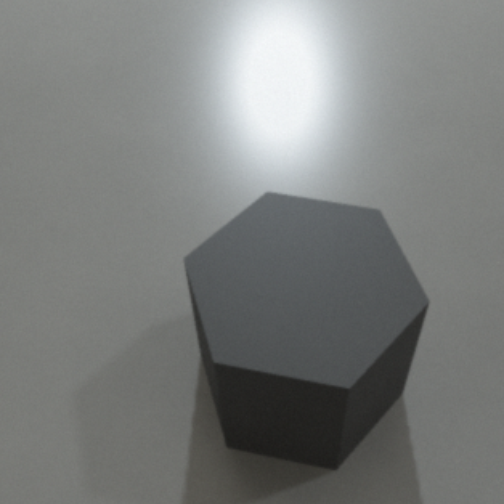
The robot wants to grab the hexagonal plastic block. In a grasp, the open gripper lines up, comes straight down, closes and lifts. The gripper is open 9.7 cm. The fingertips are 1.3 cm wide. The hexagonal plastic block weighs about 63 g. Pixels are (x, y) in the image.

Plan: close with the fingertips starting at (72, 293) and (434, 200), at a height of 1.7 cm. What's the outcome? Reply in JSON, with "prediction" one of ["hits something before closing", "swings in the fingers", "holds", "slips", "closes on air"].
{"prediction": "slips"}
